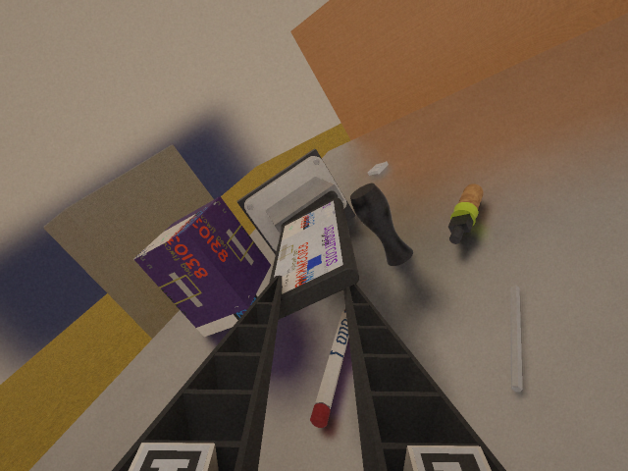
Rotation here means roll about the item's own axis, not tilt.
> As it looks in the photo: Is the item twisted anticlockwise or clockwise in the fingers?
anticlockwise

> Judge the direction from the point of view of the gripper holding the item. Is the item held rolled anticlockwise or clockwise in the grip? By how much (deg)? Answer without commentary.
29.4° anticlockwise

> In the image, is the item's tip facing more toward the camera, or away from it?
away

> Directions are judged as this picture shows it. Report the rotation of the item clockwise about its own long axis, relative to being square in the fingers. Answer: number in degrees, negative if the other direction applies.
-29.4
